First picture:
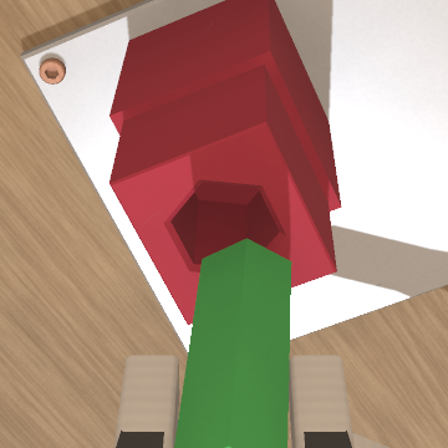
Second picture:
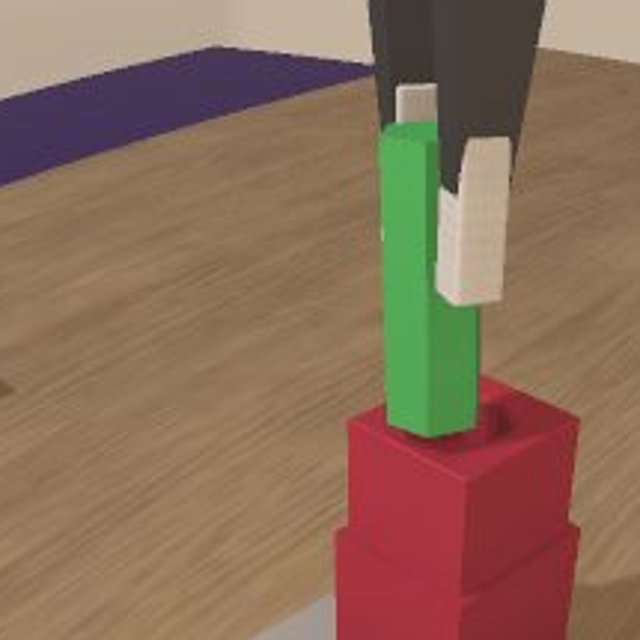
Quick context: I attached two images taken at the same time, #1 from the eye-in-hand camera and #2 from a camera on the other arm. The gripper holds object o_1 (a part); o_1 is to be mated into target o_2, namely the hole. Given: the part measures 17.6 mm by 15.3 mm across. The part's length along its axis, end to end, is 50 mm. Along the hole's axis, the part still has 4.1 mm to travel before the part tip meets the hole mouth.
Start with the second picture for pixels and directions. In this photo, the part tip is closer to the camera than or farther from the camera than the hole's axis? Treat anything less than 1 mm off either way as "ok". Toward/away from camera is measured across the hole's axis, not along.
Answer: Closer
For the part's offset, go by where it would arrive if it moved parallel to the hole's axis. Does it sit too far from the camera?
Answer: No.
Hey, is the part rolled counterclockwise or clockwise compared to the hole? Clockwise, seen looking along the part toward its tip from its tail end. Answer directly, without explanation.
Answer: Clockwise
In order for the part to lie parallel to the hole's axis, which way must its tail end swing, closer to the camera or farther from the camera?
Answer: Closer
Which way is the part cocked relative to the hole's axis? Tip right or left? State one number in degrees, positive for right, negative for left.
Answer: 2
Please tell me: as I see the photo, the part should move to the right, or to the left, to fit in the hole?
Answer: To the right
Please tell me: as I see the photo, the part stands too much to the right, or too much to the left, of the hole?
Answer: Too much to the left
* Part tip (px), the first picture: [246, 281]
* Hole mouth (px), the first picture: [225, 229]
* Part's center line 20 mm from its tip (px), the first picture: [240, 354]
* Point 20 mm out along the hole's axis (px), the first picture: [222, 295]
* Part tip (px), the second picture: [433, 413]
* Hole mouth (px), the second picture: [465, 417]
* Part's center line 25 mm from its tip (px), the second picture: [433, 279]
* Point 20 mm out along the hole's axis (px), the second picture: [470, 316]
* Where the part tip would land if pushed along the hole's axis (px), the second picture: [433, 434]
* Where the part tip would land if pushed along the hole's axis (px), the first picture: [246, 268]
